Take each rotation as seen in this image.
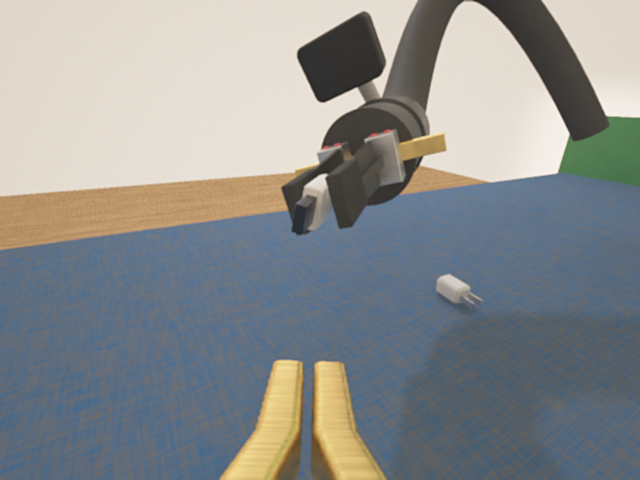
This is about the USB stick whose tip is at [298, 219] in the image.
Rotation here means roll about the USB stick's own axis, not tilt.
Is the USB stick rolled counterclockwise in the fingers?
No
